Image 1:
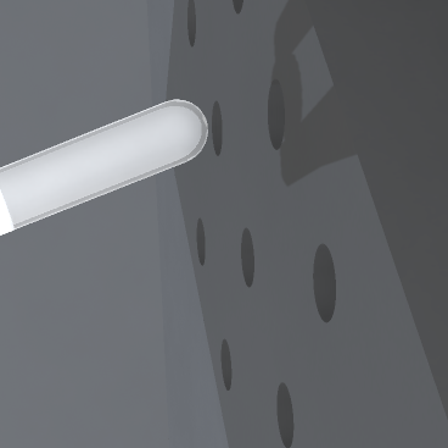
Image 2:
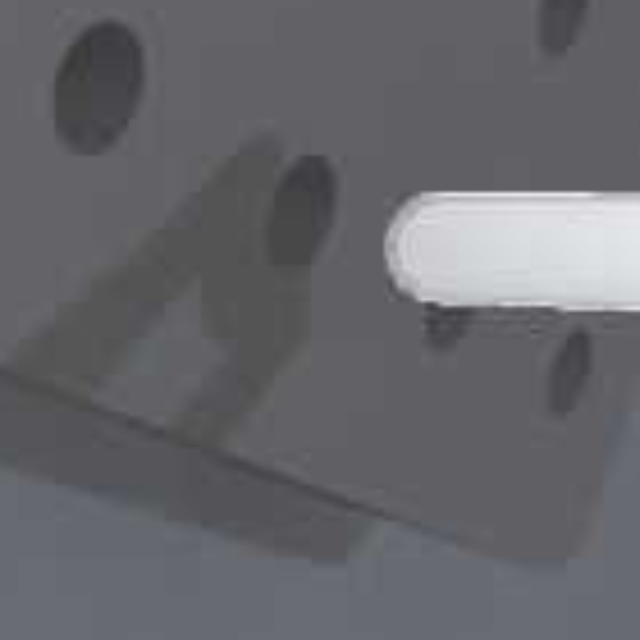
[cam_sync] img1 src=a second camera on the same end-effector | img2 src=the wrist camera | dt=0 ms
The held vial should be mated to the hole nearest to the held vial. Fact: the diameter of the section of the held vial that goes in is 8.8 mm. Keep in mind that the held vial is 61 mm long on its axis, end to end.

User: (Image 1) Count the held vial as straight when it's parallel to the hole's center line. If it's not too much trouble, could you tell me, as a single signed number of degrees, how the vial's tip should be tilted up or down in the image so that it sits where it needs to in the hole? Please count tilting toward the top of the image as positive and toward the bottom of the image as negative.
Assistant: -17°
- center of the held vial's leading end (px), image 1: (204, 120)
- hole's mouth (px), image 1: (275, 114)
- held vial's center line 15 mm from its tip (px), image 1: (103, 160)
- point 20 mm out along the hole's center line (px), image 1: (130, 127)
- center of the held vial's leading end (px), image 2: (400, 246)
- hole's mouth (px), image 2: (302, 211)
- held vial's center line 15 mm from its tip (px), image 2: (551, 250)
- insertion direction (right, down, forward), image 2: [-0.91, -0.25, 0.33]
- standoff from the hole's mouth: 0.98 cm
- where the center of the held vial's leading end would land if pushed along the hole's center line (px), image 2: (297, 216)
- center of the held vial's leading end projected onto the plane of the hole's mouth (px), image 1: (277, 113)

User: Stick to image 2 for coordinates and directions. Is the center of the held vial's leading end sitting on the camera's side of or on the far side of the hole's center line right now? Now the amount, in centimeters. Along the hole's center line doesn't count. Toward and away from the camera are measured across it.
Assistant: 0.05 cm to the camera's side
